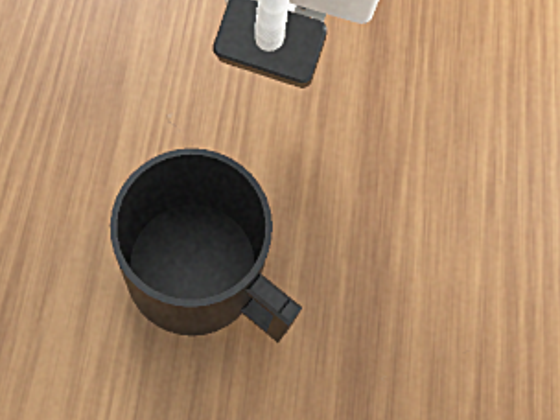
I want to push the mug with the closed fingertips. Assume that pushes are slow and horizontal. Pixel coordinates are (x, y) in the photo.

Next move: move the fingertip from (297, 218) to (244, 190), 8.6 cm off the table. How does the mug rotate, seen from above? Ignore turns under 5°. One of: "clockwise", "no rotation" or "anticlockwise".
anticlockwise
